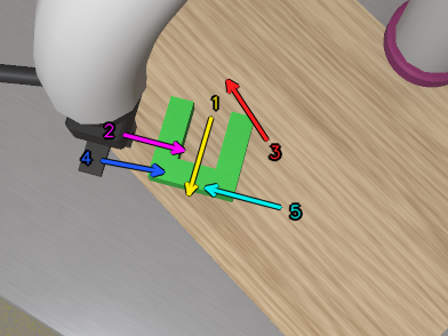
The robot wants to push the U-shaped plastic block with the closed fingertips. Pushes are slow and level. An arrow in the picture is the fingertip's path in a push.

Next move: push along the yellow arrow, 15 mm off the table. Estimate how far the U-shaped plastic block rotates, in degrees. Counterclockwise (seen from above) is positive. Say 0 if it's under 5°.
0

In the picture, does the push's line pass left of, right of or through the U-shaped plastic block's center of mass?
Through it

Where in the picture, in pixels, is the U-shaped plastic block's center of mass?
[200, 154]

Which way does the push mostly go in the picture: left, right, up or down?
down
